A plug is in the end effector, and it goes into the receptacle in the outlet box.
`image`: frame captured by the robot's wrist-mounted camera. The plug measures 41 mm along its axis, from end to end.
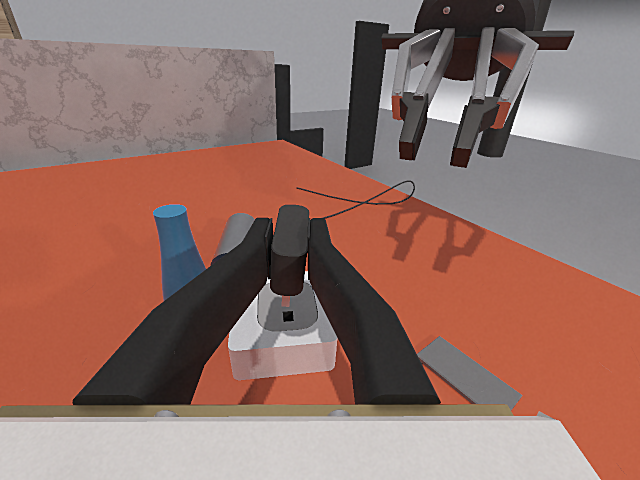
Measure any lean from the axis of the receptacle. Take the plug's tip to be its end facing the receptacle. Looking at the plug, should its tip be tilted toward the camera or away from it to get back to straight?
toward
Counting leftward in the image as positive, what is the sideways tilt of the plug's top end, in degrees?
-4°
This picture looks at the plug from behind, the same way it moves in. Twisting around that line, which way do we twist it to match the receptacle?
Counterclockwise.
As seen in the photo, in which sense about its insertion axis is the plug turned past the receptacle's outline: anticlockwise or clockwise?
clockwise
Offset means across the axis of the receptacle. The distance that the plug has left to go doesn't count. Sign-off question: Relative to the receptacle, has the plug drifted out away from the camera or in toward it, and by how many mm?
In toward the camera, 8.1 mm
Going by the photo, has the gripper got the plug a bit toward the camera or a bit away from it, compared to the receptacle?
A bit toward the camera, 8.1 mm.
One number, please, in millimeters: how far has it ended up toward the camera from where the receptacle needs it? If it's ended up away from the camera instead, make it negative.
+8.1 mm
